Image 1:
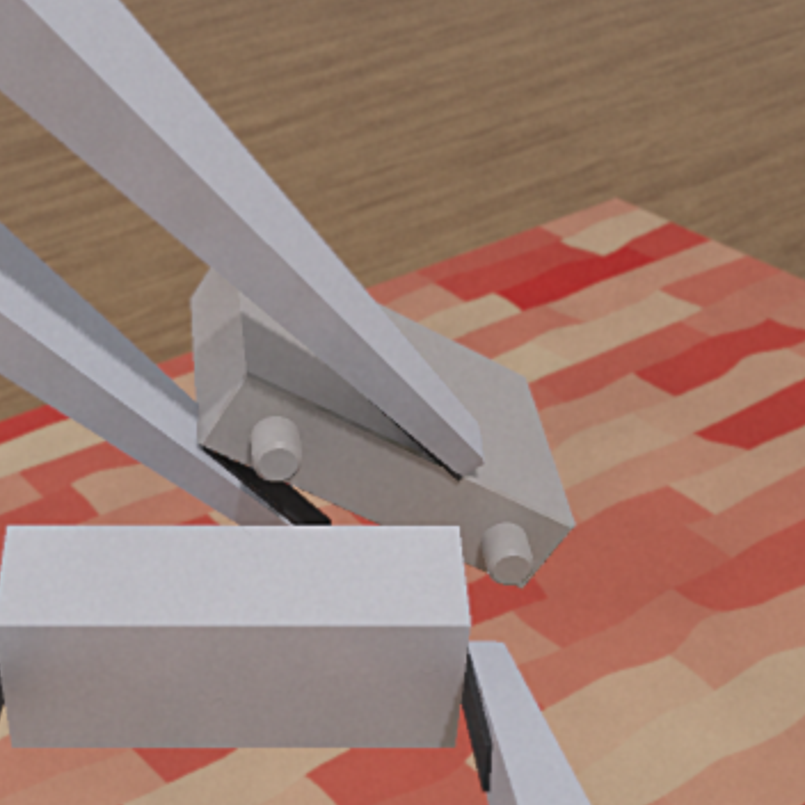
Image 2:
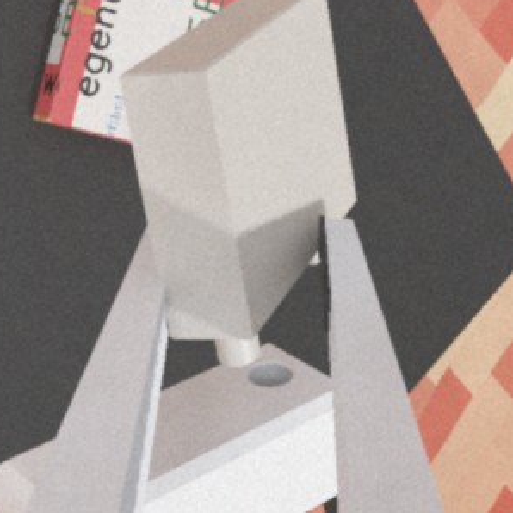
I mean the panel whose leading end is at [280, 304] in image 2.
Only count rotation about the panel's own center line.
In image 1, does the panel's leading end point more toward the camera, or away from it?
Toward

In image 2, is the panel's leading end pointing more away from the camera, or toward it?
Away

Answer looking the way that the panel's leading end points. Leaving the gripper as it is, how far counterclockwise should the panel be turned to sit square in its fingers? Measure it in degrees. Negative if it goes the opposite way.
19
